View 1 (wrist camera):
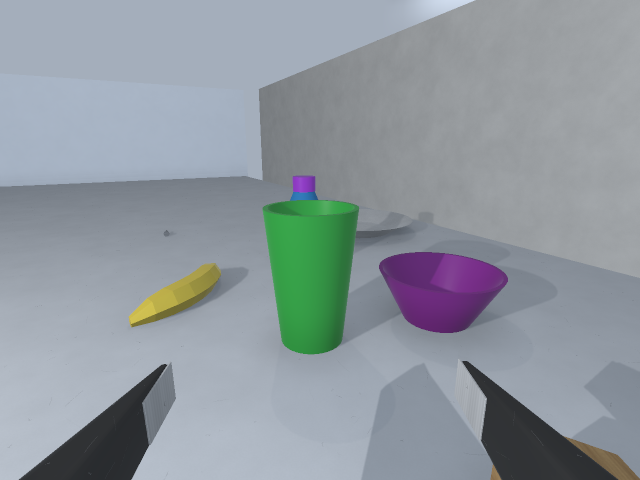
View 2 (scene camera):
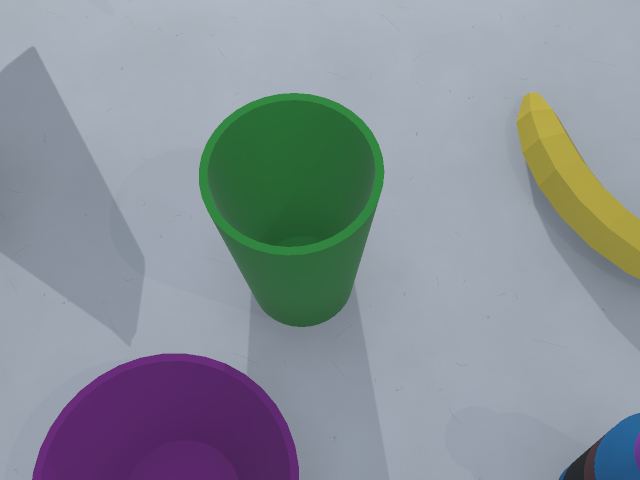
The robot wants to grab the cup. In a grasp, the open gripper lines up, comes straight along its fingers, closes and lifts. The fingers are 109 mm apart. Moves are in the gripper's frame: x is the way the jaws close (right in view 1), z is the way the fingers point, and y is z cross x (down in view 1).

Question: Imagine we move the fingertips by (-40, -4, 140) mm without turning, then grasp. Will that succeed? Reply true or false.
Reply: false
